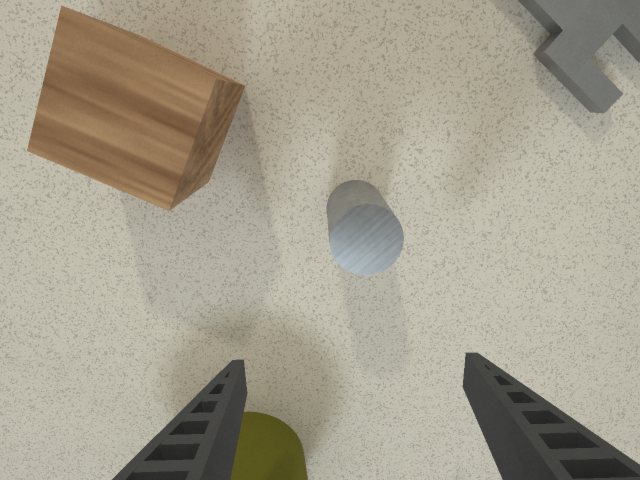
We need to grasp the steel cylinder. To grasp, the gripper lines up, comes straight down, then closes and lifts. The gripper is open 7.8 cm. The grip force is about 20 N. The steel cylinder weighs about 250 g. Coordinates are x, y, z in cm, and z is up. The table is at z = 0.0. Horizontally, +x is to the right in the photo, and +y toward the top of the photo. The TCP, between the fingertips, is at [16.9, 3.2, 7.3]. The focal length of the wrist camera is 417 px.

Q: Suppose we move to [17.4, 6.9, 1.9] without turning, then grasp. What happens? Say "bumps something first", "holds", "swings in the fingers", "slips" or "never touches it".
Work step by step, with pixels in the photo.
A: Open fingertips: [272, 232] and [445, 227]
Their height above the table: 1.9 cm
Way in: clear.
The fingers overlap it by 3.1 cm from their tips.
Width at the pads: 2.7 cm
Once gripped, the pads press on it head-on.
Weight: about 250 g
Center of mass: [360, 222], 0.6 cm horizontally from the middle of where it's gripped
The pads can hold that.
Answer: holds

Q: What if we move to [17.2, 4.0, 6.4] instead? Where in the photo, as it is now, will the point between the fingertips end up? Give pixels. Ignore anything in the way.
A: [361, 340]

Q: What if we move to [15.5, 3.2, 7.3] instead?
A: [317, 373]

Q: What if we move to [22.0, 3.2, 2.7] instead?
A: [456, 311]
